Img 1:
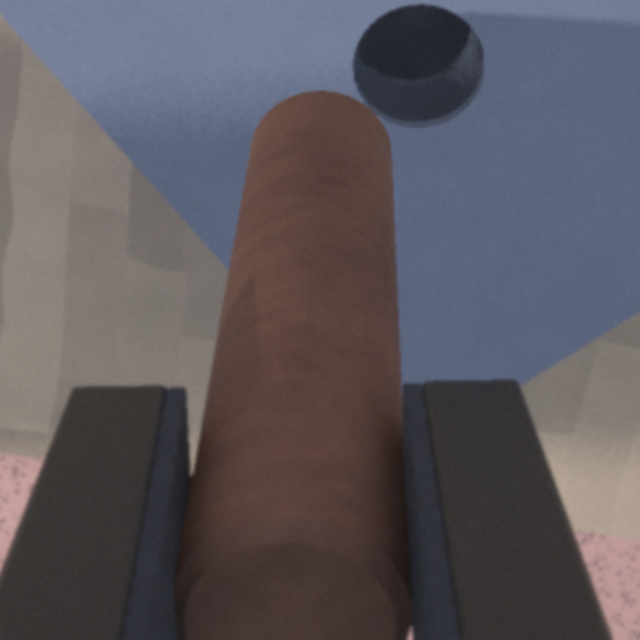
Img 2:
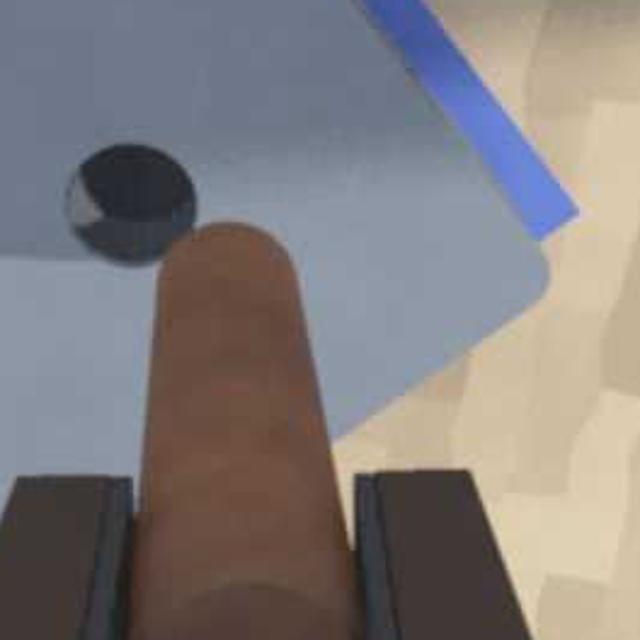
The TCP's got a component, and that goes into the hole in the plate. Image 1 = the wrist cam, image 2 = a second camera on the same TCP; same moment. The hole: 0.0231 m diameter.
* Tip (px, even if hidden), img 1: (321, 151)
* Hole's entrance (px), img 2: (131, 206)
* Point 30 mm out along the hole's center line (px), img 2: (118, 271)
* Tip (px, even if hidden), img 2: (227, 285)
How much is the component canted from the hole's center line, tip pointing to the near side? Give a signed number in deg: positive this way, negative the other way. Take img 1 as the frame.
1.9
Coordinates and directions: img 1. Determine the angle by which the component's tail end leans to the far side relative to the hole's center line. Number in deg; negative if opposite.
1.9
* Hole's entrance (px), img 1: (418, 67)
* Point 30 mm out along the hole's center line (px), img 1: (430, 135)
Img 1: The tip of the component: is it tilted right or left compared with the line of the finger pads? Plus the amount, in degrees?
Right, 2.3 degrees
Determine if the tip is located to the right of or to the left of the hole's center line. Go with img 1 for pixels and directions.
Left
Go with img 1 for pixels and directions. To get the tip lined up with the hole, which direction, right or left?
Right
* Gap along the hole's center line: 36.0 mm
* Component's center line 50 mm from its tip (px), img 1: (308, 342)
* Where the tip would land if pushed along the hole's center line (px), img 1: (323, 67)
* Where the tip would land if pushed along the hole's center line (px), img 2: (227, 205)
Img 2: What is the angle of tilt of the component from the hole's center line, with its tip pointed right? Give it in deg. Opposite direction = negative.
-1.0
